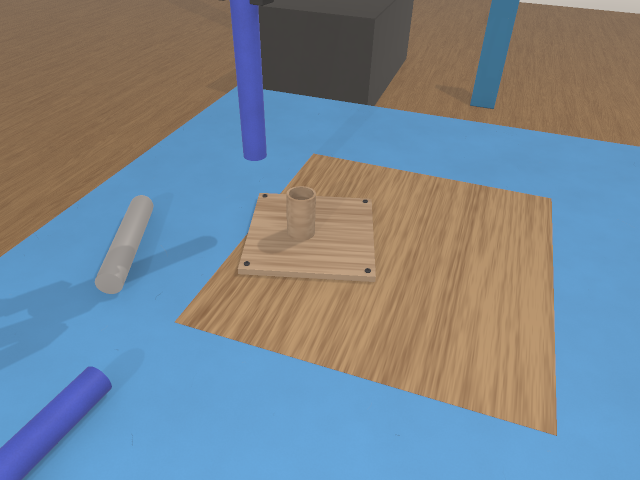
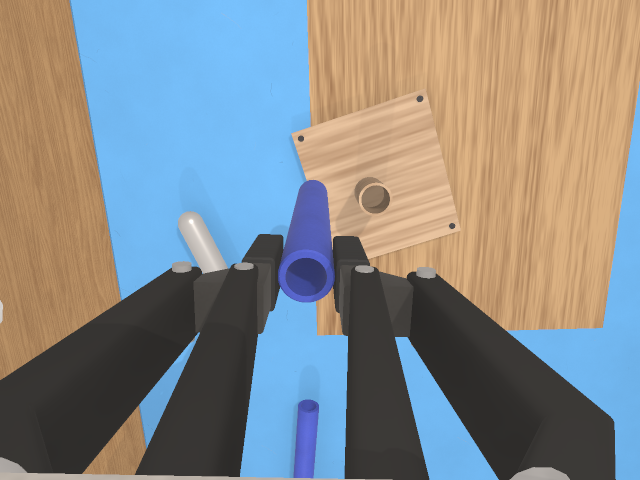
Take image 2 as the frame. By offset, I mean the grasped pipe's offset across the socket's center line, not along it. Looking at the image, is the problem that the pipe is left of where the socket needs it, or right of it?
It's left of it.
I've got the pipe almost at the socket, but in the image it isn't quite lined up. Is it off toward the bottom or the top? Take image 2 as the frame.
top
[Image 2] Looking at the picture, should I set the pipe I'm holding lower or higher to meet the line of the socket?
lower
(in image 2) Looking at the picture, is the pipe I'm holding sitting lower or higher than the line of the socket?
higher
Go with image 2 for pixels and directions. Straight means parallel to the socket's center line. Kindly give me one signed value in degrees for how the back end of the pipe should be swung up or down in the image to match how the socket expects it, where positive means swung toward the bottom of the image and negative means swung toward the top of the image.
-3°
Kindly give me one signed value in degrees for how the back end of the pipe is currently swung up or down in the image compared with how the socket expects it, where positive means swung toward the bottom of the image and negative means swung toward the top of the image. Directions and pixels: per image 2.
+3°
